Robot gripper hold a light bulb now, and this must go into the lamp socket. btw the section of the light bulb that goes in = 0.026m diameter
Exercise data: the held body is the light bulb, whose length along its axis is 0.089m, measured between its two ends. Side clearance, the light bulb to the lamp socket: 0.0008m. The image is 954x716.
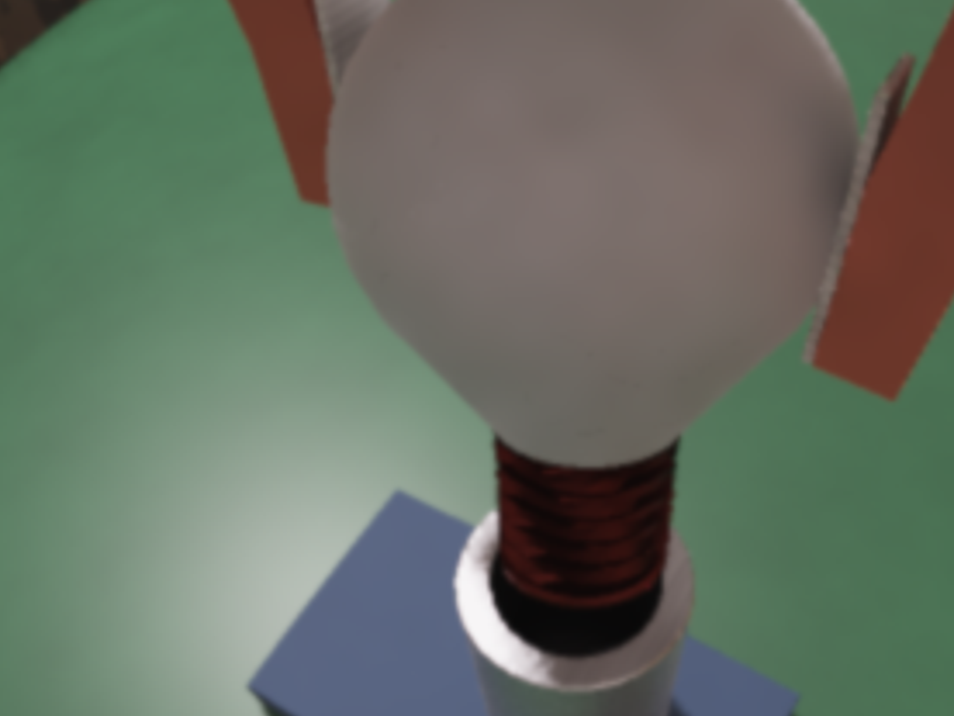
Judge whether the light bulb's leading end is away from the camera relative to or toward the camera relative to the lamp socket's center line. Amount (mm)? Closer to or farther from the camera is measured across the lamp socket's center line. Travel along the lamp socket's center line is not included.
Away, 1.4 mm
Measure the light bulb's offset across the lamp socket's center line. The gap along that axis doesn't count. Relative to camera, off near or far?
Far
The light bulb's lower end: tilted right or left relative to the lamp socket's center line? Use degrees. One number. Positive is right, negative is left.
-1
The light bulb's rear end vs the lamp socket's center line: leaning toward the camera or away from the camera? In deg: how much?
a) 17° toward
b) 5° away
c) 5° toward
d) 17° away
d
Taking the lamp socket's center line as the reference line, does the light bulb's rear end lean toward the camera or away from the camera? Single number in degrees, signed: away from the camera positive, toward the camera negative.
17
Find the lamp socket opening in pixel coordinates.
(575, 578)
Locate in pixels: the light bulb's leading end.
(583, 553)
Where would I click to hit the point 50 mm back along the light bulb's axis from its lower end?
(591, 243)
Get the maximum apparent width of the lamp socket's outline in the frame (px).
176 px
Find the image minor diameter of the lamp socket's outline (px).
152 px
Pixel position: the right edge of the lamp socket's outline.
(664, 578)
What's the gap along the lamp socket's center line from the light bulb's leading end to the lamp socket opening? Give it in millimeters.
5.1 mm
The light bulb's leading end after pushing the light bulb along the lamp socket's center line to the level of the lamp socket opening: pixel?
(583, 570)
